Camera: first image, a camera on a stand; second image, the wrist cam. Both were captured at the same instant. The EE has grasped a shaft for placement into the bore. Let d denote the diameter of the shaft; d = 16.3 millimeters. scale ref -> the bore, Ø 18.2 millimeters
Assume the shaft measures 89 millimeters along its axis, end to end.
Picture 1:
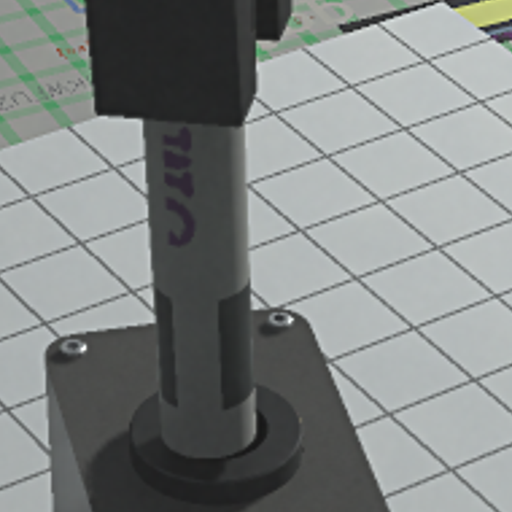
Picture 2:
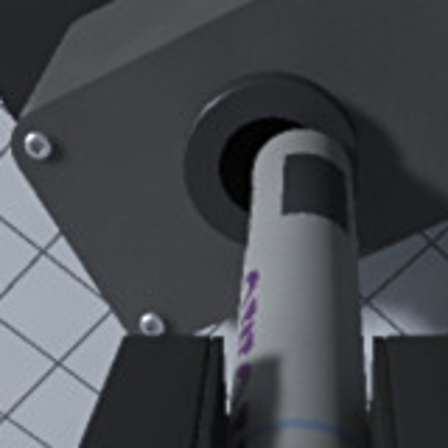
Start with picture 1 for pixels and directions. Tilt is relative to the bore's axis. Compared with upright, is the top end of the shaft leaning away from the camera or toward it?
away
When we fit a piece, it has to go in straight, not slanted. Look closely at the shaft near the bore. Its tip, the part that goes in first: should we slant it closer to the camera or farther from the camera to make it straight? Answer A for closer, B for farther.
B
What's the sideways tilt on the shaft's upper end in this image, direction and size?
Left, 2°
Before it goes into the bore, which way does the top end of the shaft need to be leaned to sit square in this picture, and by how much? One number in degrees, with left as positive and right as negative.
-2°
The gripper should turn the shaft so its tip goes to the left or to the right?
So the tip goes to the left.
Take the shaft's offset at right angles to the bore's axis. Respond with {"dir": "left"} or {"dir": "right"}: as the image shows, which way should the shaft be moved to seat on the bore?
{"dir": "right"}
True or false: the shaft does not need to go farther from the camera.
False
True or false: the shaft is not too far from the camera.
True
